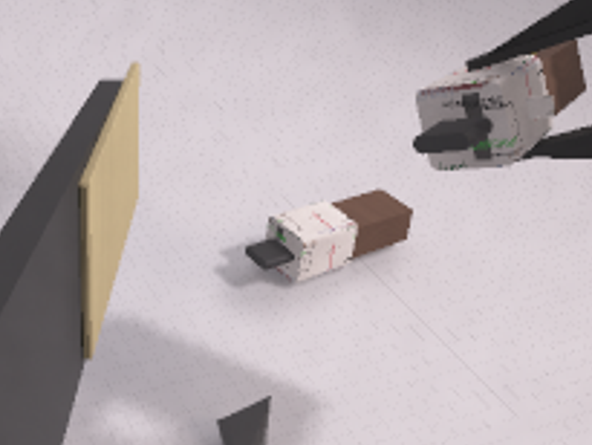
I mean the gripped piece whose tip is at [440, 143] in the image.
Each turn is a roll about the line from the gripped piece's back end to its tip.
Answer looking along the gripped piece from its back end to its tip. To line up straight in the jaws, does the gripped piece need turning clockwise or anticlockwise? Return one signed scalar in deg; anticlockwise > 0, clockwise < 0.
-9
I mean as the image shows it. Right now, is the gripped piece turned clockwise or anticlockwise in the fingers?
clockwise
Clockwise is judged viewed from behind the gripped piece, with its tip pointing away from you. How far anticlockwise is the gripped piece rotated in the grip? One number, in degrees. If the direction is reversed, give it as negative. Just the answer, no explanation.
9
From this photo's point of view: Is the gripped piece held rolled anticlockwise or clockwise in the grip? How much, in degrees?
9° clockwise
